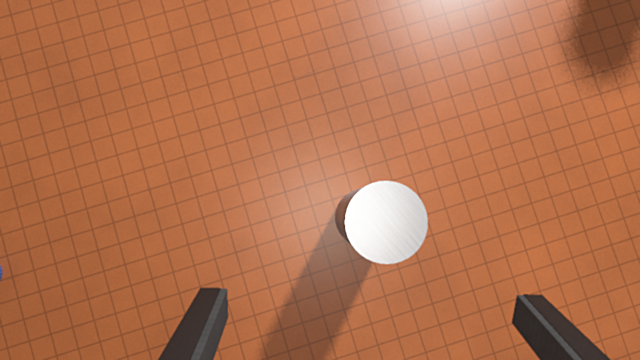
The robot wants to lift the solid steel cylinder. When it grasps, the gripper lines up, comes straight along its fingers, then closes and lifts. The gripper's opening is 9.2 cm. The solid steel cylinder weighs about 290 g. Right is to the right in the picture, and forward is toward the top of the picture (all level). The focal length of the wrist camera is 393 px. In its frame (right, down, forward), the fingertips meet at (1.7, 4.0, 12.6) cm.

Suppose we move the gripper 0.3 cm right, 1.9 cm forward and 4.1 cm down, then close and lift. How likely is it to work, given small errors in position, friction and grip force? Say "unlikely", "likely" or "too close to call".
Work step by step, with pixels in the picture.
Open fingertips: (257, 235) and (471, 240)
Their height above the table: 2.4 cm
Way in: clear.
The fingers overlap it by 3.1 cm from their tips.
Width at the pads: 2.6 cm
Once gripped, the pads press on it about 15° from head-on.
Weight: about 290 g
Center of mass: (372, 219)
The pads can hold that.
Answer: likely

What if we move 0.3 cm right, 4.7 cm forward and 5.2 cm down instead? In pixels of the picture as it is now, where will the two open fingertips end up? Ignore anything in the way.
(259, 171) and (458, 177)

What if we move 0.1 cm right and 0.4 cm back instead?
(231, 315) and (517, 321)

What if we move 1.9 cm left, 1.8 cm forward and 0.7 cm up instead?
(161, 246) and (461, 253)
